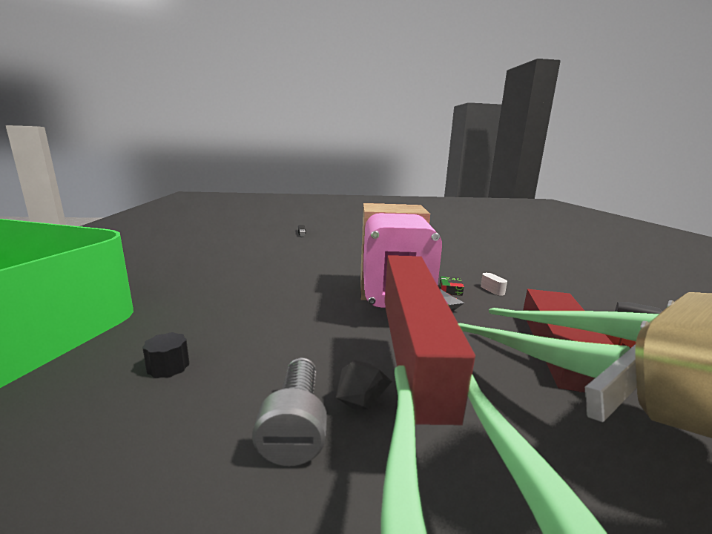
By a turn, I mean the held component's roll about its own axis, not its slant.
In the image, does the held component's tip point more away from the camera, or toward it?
away
